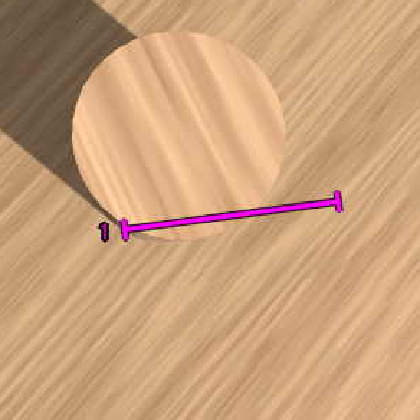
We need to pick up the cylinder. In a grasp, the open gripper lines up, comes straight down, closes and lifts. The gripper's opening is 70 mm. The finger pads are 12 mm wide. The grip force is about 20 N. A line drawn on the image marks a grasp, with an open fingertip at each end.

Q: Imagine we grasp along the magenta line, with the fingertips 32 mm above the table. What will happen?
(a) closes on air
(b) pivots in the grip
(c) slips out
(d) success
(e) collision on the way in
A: e
